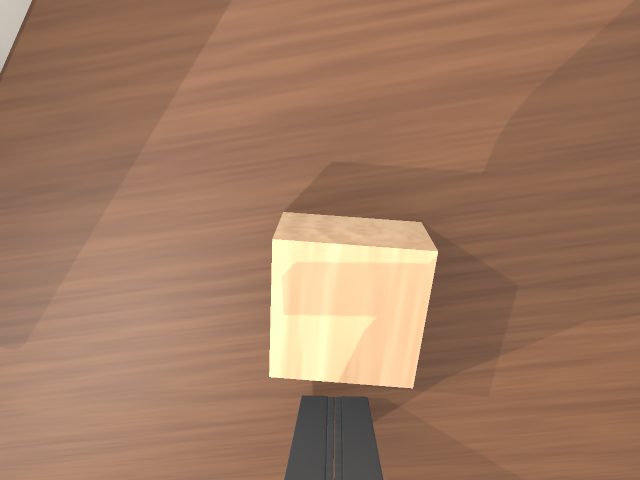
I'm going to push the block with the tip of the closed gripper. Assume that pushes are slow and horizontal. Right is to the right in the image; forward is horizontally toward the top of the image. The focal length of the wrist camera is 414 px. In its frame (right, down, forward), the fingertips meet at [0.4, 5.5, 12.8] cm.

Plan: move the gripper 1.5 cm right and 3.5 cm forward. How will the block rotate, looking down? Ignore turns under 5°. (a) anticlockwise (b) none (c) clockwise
a

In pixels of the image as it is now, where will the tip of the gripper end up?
[389, 320]

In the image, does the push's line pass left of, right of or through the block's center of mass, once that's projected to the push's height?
Right of it

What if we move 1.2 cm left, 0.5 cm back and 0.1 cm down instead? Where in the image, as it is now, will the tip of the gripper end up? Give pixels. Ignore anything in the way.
[297, 426]

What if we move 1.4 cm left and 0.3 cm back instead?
[290, 423]

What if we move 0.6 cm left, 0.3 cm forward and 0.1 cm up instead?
[313, 411]
